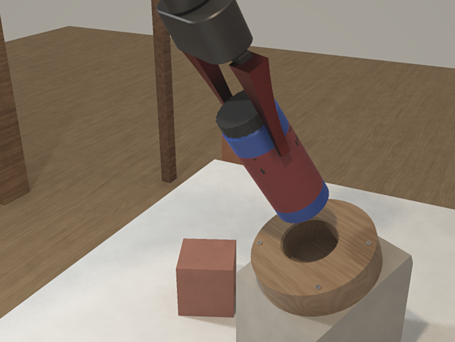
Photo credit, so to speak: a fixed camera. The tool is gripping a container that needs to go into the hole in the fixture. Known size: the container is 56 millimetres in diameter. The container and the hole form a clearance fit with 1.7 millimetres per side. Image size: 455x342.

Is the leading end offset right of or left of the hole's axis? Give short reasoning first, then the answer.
Leading end at (303, 202), hole at (309, 239)
Gap along the axis ≈ 48.0 mm
Pushed straight in, it lands at (314, 235)
Its miss has a component of 6.1 px right
Scale that way ≈ 0.97 px/mm
Offset = 6.1 / 0.97 = 6.3 mm
Answer: Right

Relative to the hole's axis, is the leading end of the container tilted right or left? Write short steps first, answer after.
Leading end at (303, 202)
50 mm back along its center line: (281, 167)
If it were straight, that would be at (290, 163)
The difference has a component of 9.7 px left
At about 1.07 px/mm, that's 9.7 / 1.07 = 9.1 mm
Its tail end leans asin(9.1 / 50) = 10° that way, so its leading end points right
Answer: Right

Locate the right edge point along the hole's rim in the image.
(337, 230)

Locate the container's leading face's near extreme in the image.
(309, 219)

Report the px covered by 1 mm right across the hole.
1.0
